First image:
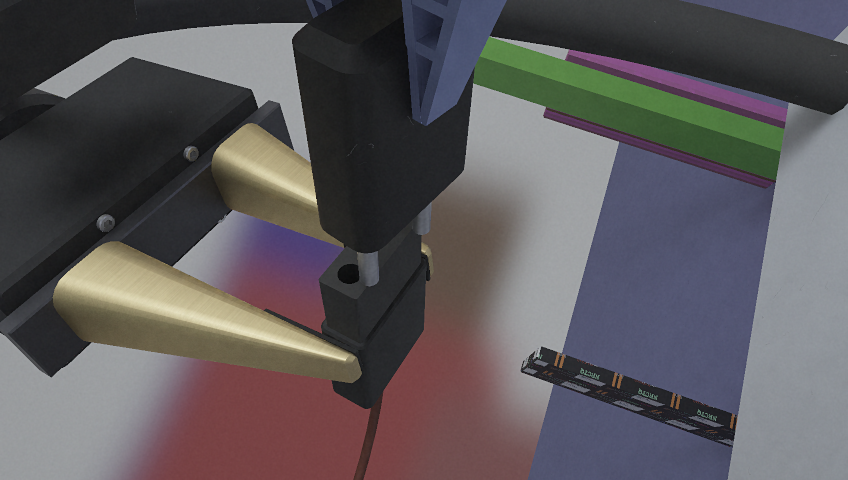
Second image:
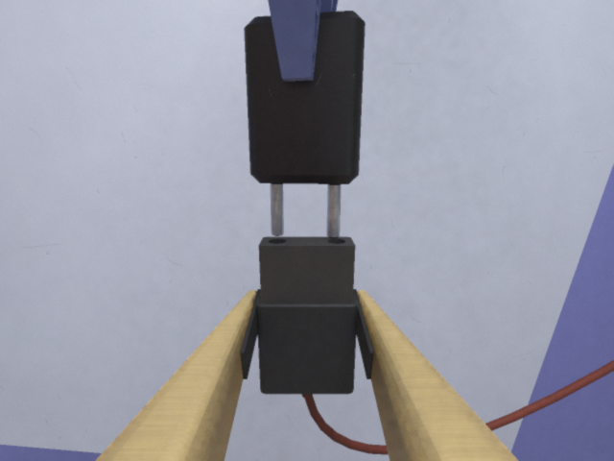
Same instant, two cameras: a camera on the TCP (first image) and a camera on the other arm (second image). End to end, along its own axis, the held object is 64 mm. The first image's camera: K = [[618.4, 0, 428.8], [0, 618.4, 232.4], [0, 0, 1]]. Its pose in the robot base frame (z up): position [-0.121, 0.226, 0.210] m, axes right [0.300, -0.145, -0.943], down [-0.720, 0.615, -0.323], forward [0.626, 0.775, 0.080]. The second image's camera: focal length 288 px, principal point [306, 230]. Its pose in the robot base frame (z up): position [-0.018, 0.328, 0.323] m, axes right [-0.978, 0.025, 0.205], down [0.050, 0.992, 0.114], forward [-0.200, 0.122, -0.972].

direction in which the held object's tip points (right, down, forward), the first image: [-0.03, 0.65, 0.76]
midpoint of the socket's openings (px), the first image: [372, 245]
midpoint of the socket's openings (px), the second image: [307, 241]
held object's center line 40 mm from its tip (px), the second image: [305, 109]
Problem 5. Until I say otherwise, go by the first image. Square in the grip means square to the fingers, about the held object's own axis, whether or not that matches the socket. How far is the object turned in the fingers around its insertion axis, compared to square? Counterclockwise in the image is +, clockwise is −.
4.0°
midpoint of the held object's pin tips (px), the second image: [305, 235]
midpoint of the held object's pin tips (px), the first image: [396, 253]
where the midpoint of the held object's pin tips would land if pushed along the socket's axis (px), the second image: [305, 236]
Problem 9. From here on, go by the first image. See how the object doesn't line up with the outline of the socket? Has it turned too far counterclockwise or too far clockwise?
clockwise
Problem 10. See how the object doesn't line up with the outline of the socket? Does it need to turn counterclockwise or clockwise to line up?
counterclockwise
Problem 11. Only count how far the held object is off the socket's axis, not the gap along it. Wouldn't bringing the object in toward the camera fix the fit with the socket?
No
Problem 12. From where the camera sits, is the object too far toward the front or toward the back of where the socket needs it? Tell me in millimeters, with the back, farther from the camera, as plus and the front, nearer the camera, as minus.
-3 mm
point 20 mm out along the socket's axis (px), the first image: [368, 185]
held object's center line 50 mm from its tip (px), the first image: [393, 71]
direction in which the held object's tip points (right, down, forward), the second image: [0.00, 0.97, 0.23]
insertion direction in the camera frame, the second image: [0.00, 0.97, 0.24]
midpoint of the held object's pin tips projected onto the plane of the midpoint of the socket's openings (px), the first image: [396, 254]
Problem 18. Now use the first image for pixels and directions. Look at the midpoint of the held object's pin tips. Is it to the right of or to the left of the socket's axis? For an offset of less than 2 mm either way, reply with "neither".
right
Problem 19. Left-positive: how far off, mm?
-5 mm
